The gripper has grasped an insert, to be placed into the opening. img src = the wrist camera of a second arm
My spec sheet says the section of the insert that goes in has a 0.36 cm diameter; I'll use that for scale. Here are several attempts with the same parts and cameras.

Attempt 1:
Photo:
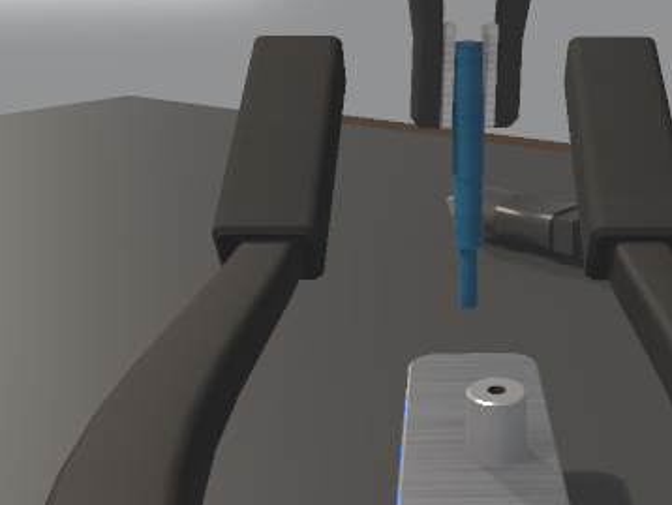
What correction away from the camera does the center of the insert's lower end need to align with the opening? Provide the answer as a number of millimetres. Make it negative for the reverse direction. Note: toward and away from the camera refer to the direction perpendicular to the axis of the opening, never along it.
8.6
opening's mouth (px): [496, 389]
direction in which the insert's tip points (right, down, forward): [0.01, 0.99, 0.11]

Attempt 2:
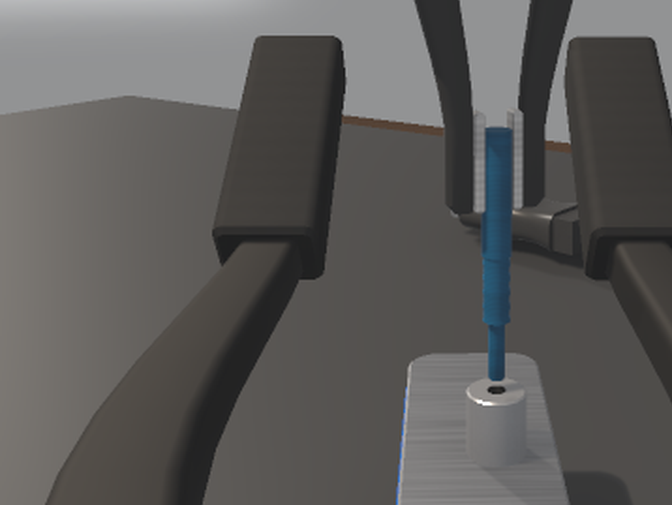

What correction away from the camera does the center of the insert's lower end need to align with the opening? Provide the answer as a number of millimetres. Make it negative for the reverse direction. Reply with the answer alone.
0.0
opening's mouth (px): [496, 389]
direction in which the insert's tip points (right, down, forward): [0.00, 0.99, 0.10]

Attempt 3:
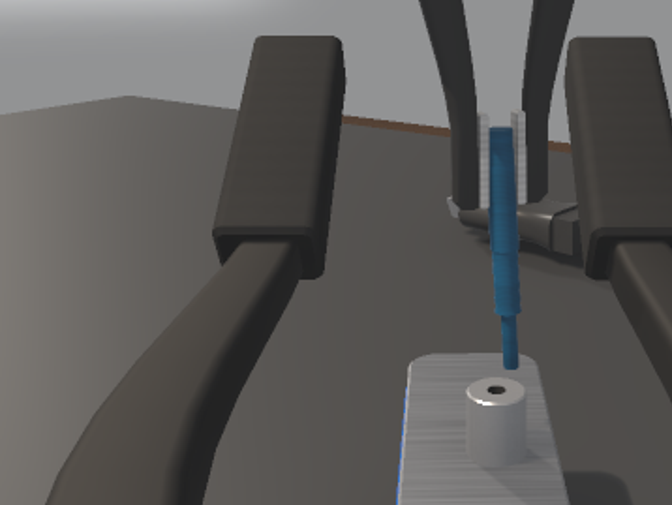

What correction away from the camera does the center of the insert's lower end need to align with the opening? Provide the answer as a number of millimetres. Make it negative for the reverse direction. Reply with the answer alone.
-9.8
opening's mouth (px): [496, 389]
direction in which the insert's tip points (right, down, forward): [0.06, 1.00, 0.08]

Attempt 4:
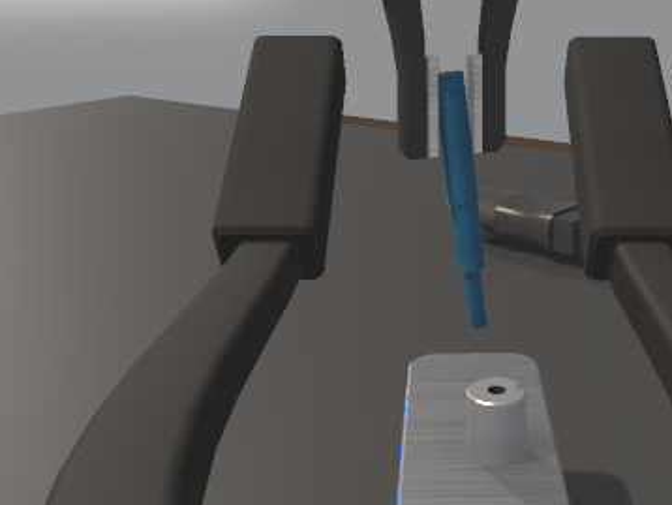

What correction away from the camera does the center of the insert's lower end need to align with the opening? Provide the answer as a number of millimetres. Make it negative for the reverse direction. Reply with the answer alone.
1.9
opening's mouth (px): [496, 389]
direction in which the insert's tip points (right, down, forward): [0.12, 0.99, 0.10]

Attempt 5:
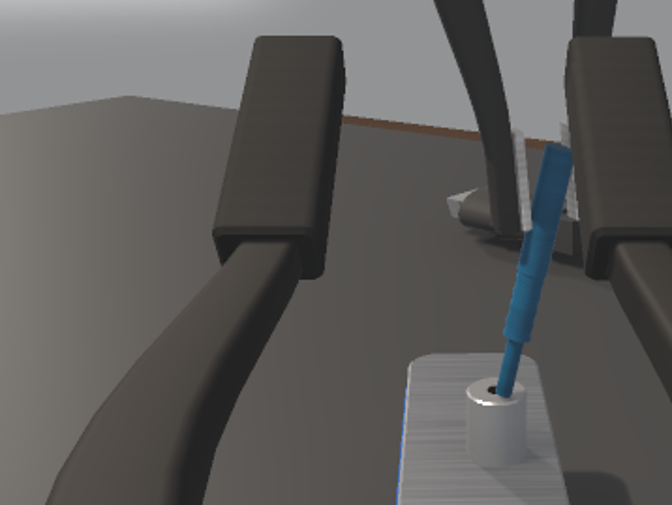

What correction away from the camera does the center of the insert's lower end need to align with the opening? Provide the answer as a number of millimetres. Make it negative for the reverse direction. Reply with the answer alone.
3.6
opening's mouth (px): [496, 389]
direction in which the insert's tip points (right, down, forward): [-0.22, 0.97, 0.10]
